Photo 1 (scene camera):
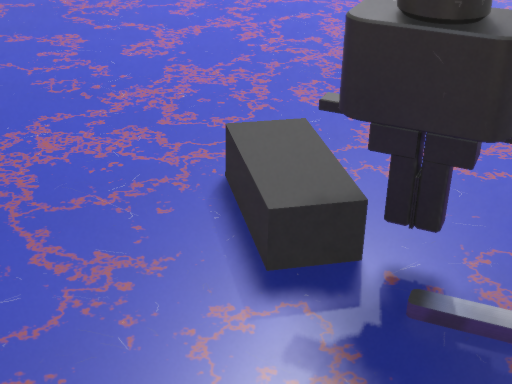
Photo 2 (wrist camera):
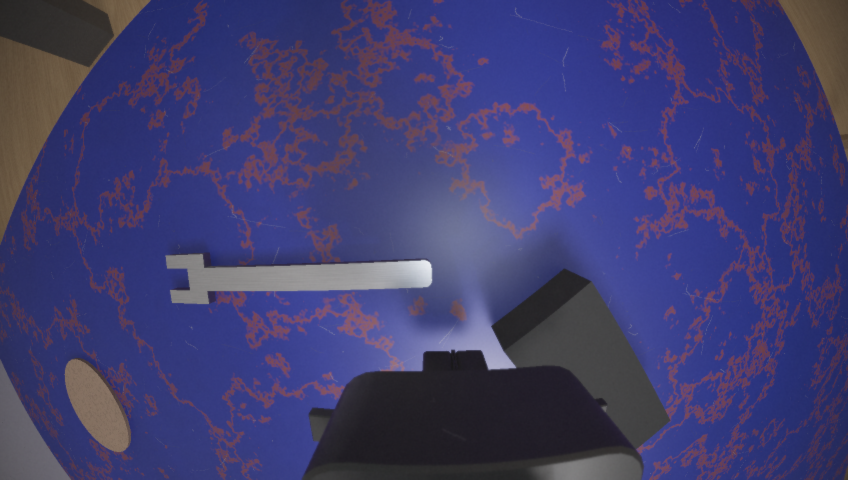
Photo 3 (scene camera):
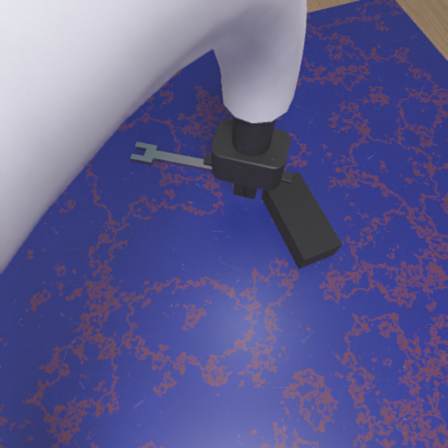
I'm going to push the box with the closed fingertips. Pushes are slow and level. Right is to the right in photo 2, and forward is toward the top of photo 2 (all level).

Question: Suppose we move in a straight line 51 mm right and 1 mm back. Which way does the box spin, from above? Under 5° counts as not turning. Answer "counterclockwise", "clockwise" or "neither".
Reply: clockwise

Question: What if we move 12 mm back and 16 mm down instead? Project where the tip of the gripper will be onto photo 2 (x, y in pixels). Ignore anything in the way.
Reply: (450, 371)

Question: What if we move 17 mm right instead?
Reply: (486, 362)

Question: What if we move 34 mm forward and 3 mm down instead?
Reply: (453, 296)

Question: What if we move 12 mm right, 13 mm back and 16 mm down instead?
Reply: (472, 372)
